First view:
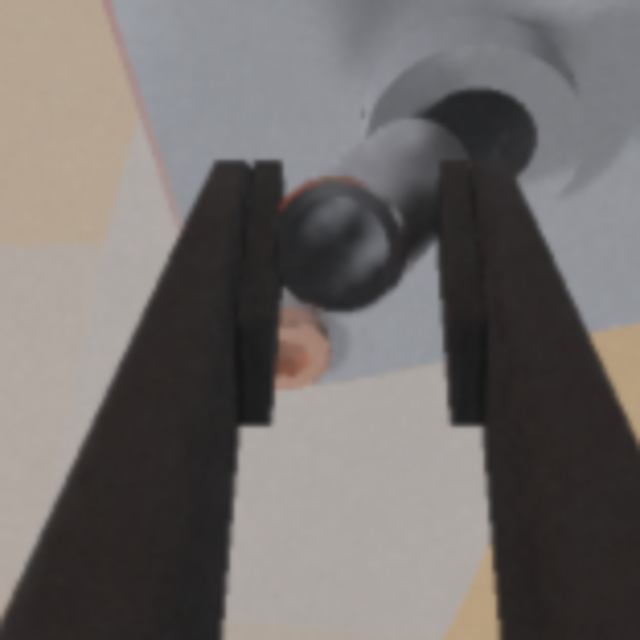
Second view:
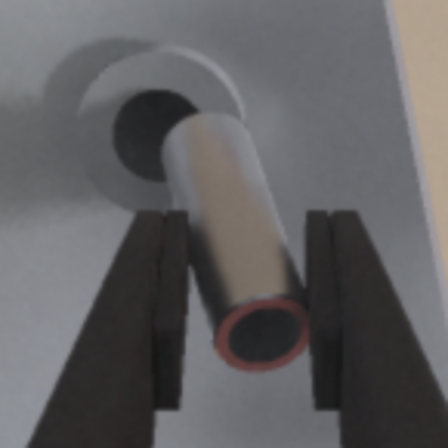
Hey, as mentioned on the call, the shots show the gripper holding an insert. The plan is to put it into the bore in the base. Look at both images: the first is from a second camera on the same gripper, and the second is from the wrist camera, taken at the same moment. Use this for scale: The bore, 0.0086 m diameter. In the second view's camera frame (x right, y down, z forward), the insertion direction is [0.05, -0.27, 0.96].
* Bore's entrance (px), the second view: x=159, y=136
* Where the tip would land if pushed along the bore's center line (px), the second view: x=210, y=139
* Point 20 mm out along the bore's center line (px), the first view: x=506, y=314
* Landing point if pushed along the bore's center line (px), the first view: x=408, y=139
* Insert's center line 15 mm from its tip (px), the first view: x=370, y=217
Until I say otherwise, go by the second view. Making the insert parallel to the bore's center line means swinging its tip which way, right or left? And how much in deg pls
14° right
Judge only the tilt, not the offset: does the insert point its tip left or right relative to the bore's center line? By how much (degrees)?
14° left
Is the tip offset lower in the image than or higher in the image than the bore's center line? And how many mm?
0.3 mm lower
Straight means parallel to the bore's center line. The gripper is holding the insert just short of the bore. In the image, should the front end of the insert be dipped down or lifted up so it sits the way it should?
down
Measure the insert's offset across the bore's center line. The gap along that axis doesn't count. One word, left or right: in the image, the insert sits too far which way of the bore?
right
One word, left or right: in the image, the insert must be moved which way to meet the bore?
left
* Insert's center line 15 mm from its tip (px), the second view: x=240, y=257
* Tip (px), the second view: x=206, y=150
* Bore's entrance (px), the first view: x=475, y=141
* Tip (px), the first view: x=413, y=177
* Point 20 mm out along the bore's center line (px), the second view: x=133, y=186
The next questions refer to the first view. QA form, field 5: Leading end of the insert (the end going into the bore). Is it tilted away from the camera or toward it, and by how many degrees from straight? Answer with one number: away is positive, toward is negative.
26°
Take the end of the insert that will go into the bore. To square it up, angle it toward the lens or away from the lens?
Toward the lens
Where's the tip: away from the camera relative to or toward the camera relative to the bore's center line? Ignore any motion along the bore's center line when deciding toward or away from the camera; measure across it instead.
Toward
